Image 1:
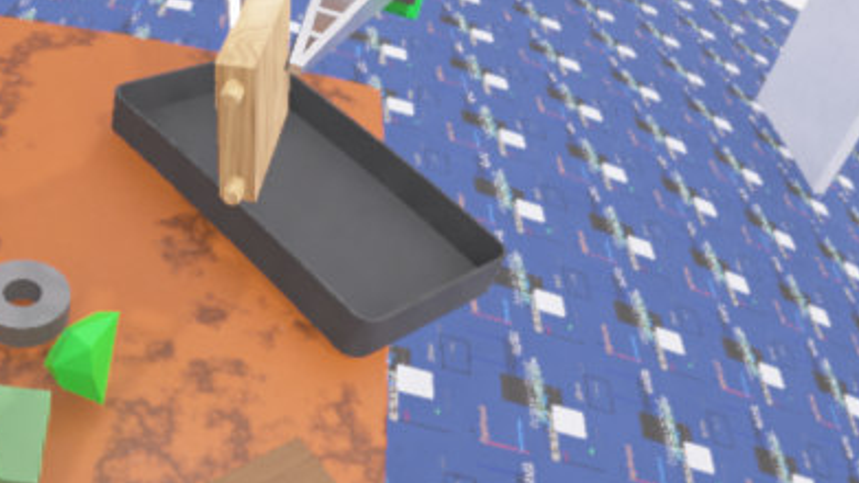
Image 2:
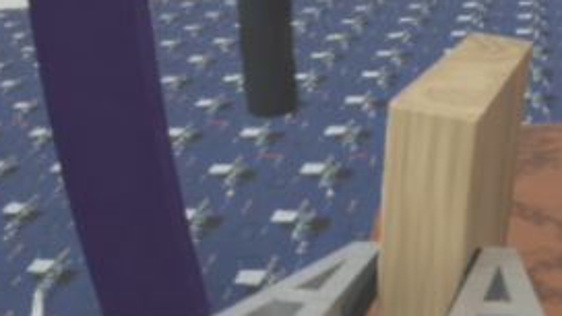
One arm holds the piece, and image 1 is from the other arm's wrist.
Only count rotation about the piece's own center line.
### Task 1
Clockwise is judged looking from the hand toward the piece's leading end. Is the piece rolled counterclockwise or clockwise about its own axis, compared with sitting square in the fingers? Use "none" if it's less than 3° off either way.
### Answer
Clockwise
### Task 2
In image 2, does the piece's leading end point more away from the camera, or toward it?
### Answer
Away
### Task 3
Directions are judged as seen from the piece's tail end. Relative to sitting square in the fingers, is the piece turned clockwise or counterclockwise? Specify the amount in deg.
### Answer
9° clockwise
